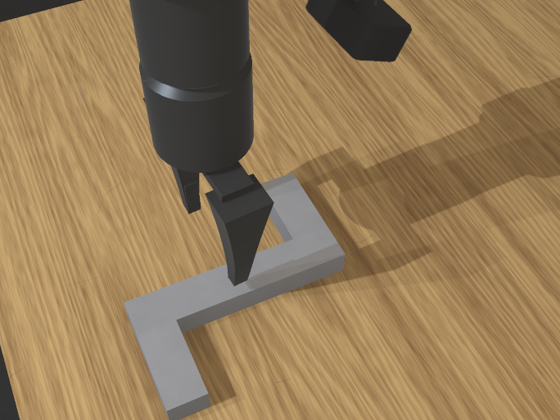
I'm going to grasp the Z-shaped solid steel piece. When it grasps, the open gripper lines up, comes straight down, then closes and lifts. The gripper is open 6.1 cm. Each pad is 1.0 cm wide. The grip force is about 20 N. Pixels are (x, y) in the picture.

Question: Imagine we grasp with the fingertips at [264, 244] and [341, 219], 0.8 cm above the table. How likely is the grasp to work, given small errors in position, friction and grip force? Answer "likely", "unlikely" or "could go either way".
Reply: could go either way
